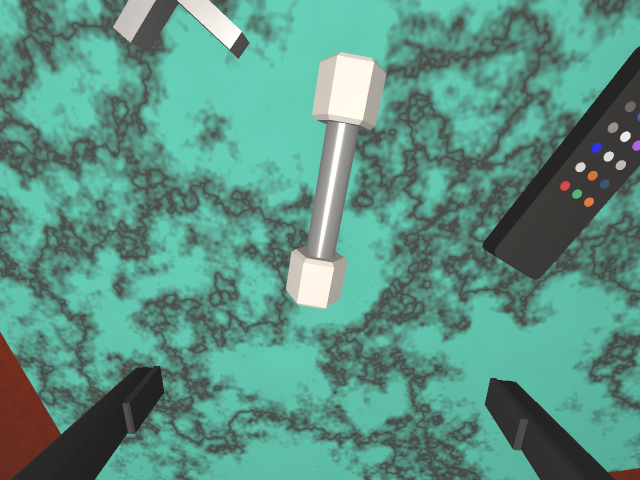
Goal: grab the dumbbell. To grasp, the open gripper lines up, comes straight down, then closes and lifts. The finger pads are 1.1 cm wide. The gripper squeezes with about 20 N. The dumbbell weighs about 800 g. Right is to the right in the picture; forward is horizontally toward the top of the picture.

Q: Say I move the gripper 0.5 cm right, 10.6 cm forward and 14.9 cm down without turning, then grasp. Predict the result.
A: It swings in the fingers, since they grip too far from its center of mass.
